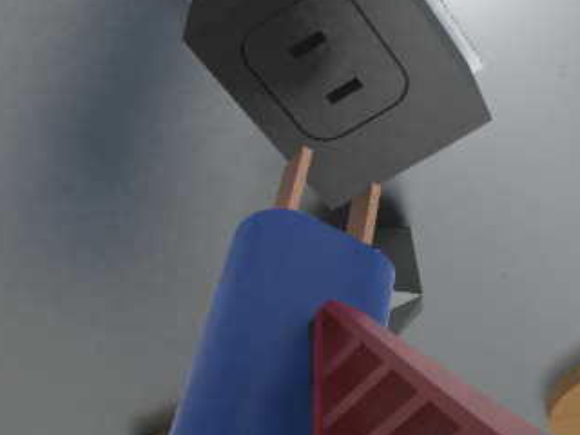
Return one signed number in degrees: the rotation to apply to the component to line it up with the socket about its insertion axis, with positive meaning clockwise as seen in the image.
25

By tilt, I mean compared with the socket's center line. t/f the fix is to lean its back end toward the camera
true

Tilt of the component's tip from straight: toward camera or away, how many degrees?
Toward, 10°

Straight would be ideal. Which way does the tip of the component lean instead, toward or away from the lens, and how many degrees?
Toward the lens, 10°

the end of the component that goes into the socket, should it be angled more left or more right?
left

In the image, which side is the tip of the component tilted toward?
Right

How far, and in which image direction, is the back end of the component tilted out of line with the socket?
13° to the left

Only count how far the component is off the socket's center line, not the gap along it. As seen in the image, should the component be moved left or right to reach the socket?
Right

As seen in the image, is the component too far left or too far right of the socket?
Too far left

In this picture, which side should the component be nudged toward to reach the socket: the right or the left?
It should be nudged toward the right.
